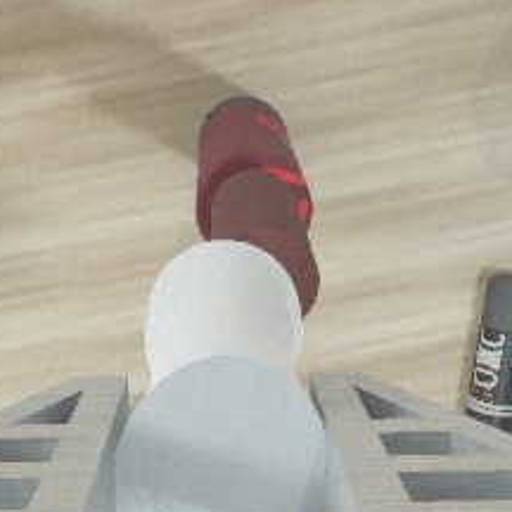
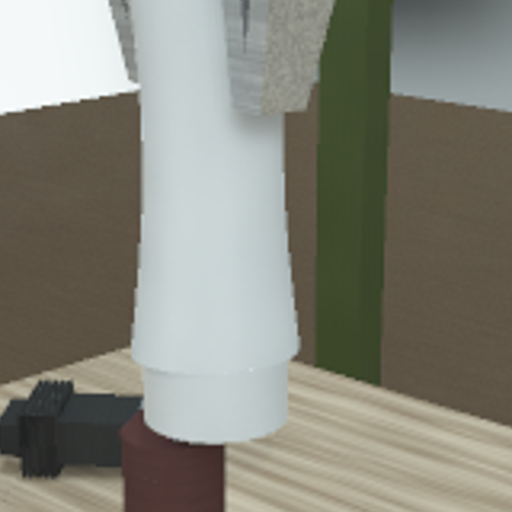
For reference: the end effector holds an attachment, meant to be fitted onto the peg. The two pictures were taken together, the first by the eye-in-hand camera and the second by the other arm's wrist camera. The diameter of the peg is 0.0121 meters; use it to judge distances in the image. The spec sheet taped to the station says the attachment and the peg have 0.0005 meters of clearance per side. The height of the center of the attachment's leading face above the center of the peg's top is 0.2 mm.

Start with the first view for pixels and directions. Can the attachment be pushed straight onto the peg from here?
Not yet. Move the attachment 4.6 mm to the right and 3.1 mm toward the top of the picture. Then guide it straight on.
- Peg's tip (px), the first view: [265, 285]
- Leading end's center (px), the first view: [223, 313]
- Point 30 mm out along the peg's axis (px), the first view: [275, 354]
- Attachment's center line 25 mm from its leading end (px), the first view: [222, 373]
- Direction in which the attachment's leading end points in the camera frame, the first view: [-0.03, -0.17, 0.99]
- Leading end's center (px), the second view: [216, 418]
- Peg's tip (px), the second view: [172, 413]
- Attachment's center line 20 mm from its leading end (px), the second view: [214, 244]
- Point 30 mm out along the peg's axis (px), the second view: [164, 148]
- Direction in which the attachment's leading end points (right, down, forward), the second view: [0.01, 0.88, 0.47]
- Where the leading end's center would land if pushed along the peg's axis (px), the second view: [216, 420]
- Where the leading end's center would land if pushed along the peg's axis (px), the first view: [223, 313]

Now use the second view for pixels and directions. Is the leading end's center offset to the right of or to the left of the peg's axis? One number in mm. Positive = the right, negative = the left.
5.0

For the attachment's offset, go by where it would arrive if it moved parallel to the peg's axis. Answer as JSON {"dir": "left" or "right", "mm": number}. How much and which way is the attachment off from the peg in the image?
{"dir": "right", "mm": 5.0}
